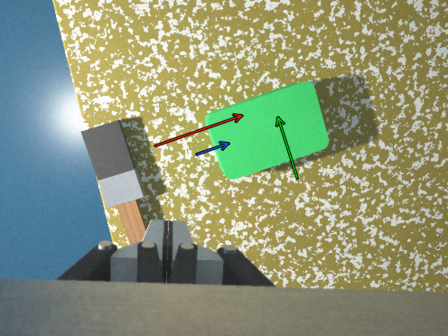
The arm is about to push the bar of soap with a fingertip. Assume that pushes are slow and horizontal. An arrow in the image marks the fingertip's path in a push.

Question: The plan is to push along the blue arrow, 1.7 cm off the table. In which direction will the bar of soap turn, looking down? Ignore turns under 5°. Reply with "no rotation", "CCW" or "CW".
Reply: no rotation
